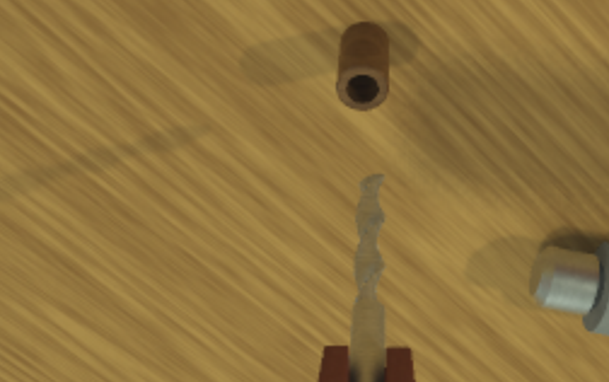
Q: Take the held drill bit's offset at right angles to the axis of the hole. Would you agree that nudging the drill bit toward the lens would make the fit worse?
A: No
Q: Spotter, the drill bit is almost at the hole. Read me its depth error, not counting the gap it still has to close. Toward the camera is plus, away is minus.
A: -10.7 mm
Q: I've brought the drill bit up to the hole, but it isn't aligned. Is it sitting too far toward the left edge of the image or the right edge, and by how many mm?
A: The right edge, 2.3 mm
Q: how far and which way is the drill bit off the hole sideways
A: 2.3 mm right
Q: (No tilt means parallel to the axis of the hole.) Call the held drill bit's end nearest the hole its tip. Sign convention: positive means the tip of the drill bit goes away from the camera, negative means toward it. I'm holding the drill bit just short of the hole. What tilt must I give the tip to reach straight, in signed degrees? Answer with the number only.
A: 2
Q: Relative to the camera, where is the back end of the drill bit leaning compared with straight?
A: Away from the camera
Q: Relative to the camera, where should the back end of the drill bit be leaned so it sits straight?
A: Toward the camera
